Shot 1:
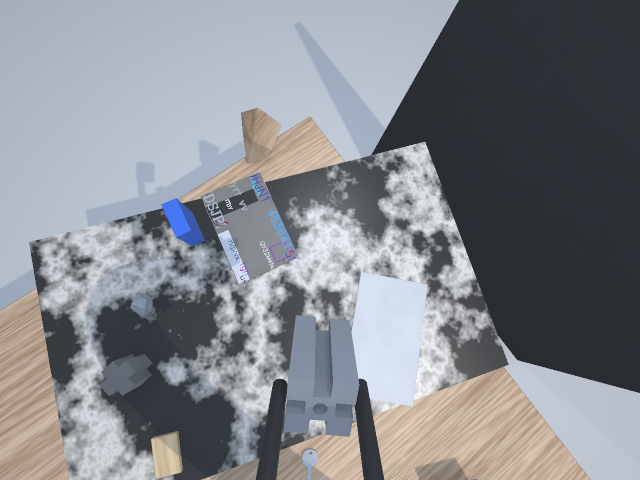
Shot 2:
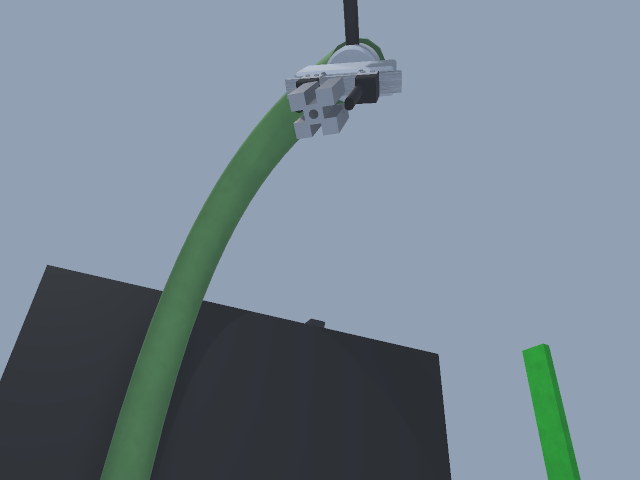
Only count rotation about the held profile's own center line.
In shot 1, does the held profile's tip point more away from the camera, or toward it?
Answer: away

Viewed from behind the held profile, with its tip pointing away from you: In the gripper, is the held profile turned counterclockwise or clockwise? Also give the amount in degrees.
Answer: clockwise, 6°

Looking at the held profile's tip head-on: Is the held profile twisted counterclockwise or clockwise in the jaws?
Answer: counterclockwise

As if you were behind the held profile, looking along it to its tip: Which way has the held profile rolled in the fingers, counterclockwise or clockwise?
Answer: clockwise

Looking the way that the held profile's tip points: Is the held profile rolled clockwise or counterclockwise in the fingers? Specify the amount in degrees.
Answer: clockwise, 6°
